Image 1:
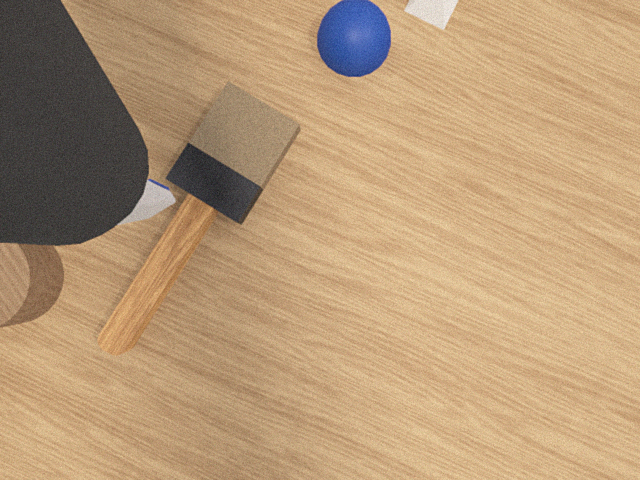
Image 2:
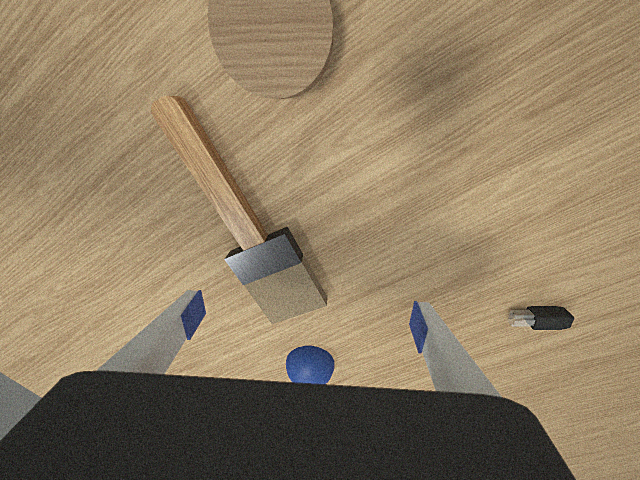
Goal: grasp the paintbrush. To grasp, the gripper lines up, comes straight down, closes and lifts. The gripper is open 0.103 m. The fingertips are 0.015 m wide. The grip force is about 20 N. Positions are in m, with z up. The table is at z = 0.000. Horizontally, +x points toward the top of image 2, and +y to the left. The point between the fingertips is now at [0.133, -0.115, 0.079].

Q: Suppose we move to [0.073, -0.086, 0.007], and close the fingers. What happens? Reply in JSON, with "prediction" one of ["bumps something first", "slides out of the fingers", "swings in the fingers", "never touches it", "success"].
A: {"prediction": "success"}
